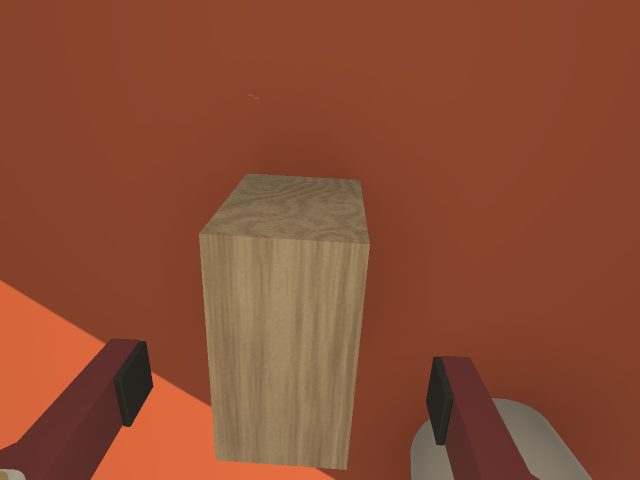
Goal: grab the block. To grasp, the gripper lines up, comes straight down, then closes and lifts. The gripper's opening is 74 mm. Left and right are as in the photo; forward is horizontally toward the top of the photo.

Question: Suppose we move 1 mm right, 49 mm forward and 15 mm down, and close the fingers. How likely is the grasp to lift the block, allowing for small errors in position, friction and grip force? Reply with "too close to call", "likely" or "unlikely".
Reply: unlikely
